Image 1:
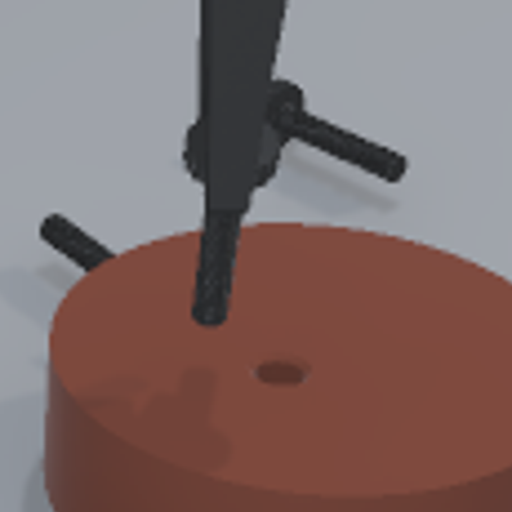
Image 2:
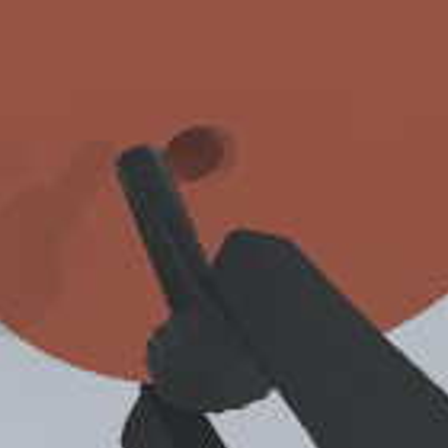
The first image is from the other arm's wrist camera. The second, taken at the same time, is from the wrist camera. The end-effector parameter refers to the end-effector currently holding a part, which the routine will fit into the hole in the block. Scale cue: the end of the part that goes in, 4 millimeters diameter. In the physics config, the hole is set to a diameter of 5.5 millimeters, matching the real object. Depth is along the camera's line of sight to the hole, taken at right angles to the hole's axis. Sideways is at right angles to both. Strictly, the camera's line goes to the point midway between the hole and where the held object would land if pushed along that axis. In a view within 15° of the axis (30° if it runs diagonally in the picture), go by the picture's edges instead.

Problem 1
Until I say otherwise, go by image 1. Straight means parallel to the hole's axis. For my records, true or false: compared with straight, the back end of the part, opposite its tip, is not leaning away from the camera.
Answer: True

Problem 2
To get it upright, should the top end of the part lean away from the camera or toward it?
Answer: away

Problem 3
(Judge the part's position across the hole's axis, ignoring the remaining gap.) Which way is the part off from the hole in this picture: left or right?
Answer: left

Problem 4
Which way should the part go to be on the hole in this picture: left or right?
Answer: right

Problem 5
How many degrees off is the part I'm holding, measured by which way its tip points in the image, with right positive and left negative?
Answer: -2.2°
